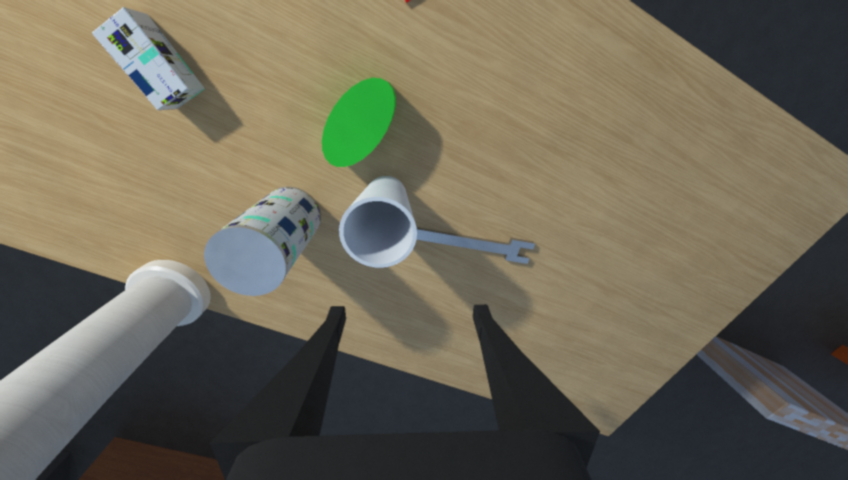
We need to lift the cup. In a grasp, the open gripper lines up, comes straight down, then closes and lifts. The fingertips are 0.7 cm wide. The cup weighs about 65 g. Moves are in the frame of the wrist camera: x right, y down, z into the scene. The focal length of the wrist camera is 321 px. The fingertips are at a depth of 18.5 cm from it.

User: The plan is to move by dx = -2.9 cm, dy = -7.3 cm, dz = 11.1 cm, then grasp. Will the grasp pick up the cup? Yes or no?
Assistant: Yes

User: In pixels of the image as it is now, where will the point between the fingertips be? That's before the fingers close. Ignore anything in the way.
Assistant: (383, 205)

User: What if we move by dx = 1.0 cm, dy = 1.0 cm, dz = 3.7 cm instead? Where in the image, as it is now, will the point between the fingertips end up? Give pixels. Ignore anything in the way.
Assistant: (426, 314)

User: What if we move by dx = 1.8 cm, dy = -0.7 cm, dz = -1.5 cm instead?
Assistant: (442, 304)
